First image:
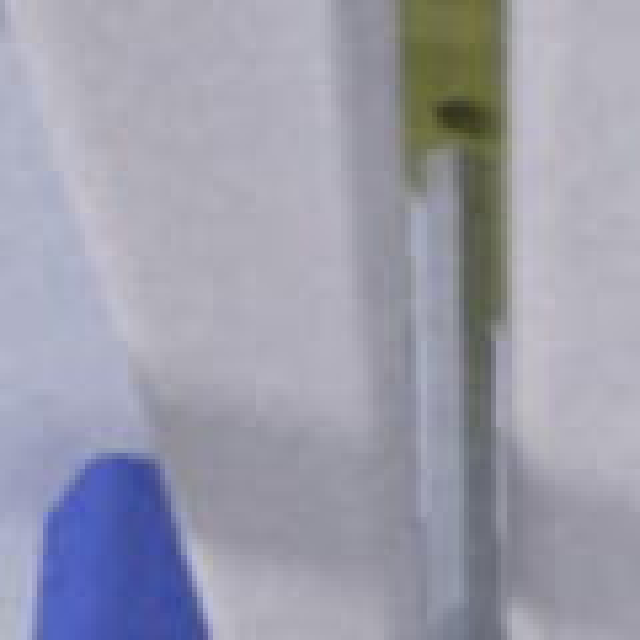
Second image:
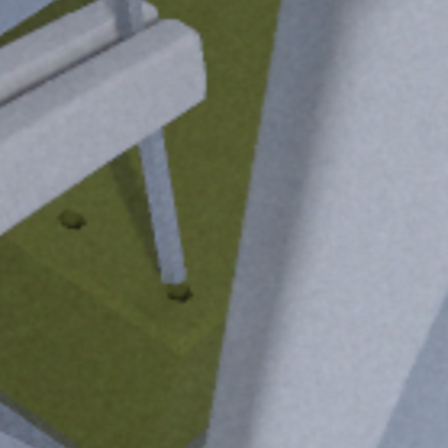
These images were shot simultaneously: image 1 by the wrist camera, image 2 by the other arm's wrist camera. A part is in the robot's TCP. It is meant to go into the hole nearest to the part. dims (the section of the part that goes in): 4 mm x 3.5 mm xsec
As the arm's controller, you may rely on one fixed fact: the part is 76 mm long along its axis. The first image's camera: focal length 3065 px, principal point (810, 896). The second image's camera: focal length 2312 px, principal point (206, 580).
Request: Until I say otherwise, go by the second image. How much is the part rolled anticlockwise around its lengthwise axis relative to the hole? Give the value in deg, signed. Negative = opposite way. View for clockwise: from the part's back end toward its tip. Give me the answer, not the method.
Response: -15

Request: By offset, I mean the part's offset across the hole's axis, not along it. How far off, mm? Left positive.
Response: 1 mm

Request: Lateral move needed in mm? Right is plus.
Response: 1 mm

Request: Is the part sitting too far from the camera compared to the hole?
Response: No

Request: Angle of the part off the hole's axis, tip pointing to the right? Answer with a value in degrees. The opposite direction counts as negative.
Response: 20

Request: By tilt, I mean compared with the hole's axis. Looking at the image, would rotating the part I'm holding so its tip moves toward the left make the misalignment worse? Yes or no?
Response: No
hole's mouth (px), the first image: (469, 121)
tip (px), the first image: (456, 164)
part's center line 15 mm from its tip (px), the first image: (461, 401)
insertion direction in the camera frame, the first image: [0.22, -0.94, 0.24]
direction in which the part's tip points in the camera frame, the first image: [-0.07, -0.89, 0.44]
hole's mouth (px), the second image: (178, 291)
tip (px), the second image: (173, 277)
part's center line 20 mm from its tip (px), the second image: (154, 166)
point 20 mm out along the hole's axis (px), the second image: (209, 189)
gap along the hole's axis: 3 mm
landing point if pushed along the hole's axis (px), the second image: (168, 294)
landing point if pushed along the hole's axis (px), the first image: (472, 106)
